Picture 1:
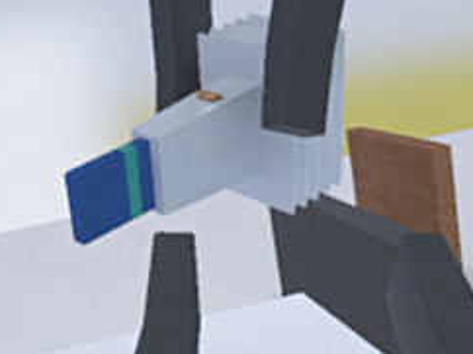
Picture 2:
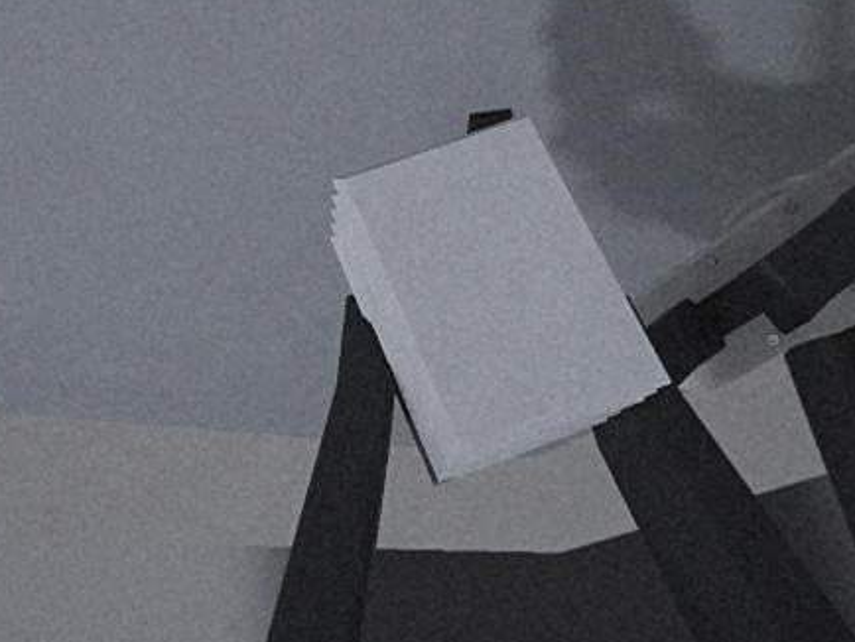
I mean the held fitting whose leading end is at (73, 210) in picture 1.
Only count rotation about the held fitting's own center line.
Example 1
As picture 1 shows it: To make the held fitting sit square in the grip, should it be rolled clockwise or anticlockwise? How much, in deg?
anticlockwise, 21 deg
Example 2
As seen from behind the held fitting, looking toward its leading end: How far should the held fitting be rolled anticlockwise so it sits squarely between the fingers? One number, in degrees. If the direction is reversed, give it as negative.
-21
